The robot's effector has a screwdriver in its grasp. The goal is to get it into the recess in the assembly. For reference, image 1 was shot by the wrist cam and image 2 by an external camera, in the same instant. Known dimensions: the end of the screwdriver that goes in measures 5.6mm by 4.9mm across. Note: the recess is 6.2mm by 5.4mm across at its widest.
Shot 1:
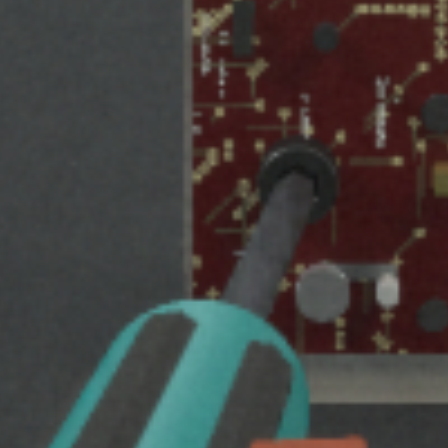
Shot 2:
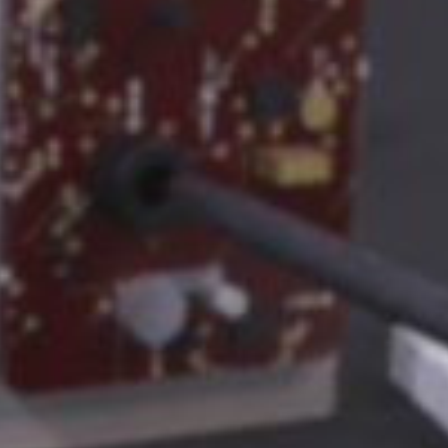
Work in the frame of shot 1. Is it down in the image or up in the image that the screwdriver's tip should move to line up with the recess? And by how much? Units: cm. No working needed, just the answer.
Down, 0.08 cm

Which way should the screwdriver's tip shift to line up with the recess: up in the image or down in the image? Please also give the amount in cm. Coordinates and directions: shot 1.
Down, 0.08 cm

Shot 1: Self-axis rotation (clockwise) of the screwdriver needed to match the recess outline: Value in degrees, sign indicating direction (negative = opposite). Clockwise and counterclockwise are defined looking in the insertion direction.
4

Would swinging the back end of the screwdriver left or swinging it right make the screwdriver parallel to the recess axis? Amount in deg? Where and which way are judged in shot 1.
Right, 5°

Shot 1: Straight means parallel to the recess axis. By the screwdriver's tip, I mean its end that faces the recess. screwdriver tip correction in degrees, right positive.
-5
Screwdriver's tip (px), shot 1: (295, 191)
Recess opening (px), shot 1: (297, 186)
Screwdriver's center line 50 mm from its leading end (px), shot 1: (249, 297)
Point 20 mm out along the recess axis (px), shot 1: (295, 222)
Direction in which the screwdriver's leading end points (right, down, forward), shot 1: [-0.05, -0.30, 0.95]
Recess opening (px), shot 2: (157, 187)
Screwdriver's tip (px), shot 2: (185, 192)
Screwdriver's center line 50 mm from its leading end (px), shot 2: (397, 295)
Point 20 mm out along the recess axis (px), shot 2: (247, 224)
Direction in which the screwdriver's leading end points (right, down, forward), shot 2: [-0.44, -0.23, 0.87]
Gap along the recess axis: 0.64 cm
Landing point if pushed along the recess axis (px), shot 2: (156, 181)
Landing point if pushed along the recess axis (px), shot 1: (296, 180)
